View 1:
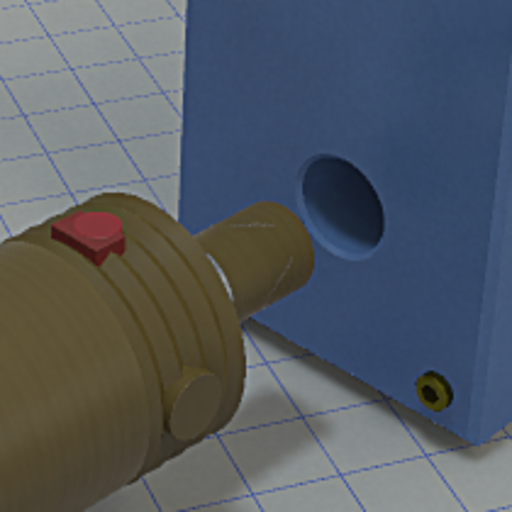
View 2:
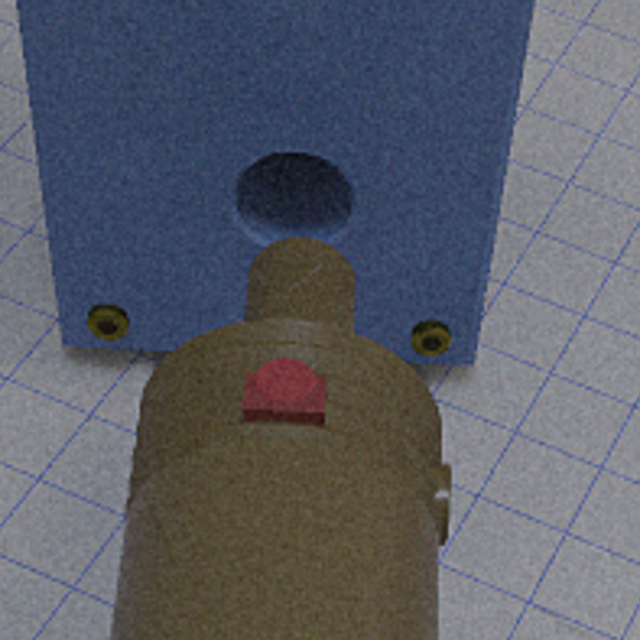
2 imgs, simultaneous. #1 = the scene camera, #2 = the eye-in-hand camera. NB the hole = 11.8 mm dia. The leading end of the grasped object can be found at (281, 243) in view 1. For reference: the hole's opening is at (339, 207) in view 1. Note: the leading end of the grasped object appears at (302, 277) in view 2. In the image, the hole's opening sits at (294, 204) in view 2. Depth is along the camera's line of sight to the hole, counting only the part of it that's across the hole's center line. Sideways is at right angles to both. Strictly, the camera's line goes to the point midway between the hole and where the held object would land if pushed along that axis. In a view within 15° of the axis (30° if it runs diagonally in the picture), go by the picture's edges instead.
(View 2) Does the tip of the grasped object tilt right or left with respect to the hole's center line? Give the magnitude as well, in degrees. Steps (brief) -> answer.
Tip at (302, 277)
30 mm back along its center line: (285, 520)
If it were straight, that would be at (298, 523)
The difference has a component of 13.1 px left
At about 11.67 px/mm, that's 13.1 / 11.67 = 1.1 mm
Its tail end leans asin(1.1 / 30) = 2° that way, so its tip points right
Answer: 2° right
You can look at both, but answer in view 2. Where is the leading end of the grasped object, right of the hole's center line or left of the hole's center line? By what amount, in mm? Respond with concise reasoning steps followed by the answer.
Tip at (302, 277), hole at (294, 204)
Gap along the axis ≈ 11.3 mm
Pushed straight in, it lands at (303, 197)
Its miss has a component of 9.6 px right
Scale that way ≈ 10.08 px/mm
Offset = 9.6 / 10.08 = 1.0 mm
Answer: 1.0 mm right
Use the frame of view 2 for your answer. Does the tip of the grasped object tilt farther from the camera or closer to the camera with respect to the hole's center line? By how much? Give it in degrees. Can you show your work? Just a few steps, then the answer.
If it were straight, the grasped object would be seen about 43° from end-on
It's seen about 42° from end-on
Its tail end leans 43 - 42 = 1° closer to the camera, so its tip points farther from the camera
Answer: 1° farther
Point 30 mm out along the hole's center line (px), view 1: (155, 319)
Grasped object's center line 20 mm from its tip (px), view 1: (148, 316)
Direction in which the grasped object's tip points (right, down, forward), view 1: [0.72, -0.29, 0.63]
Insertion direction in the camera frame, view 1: [0.70, -0.32, 0.64]
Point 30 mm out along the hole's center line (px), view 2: (289, 431)
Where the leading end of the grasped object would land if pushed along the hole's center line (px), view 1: (346, 203)
